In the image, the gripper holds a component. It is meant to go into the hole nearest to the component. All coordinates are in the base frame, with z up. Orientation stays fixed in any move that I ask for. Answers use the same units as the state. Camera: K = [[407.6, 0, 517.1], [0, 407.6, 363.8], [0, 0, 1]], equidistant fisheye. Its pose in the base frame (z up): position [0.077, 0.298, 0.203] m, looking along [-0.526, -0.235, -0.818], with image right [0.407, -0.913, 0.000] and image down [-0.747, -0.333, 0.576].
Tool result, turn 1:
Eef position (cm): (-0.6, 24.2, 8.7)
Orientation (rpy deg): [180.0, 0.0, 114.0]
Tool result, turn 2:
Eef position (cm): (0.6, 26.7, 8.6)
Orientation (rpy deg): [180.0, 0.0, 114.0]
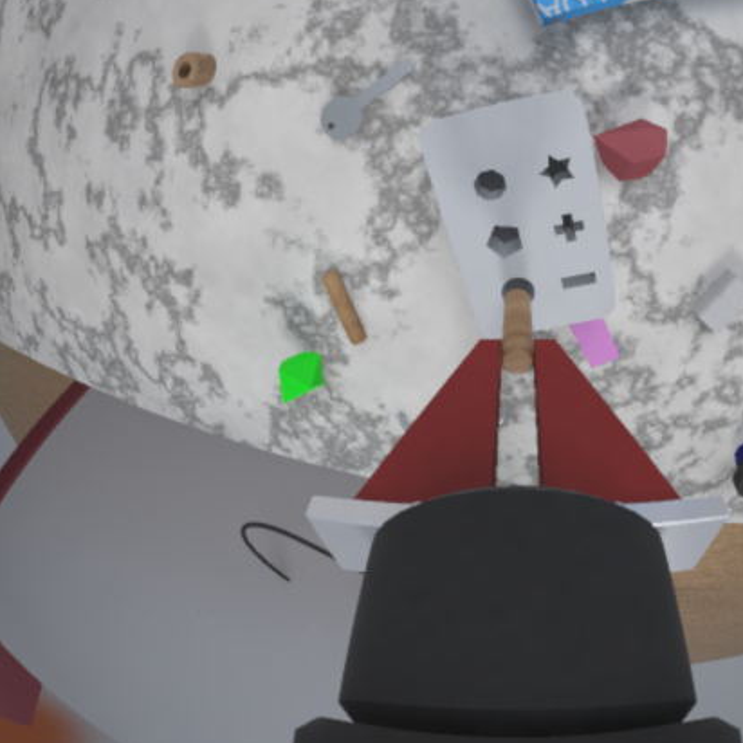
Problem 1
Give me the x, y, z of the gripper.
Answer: (0.6, 26.7, 8.6)

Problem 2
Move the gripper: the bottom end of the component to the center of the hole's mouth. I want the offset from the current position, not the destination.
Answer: (0.1, 0.0, -0.5)
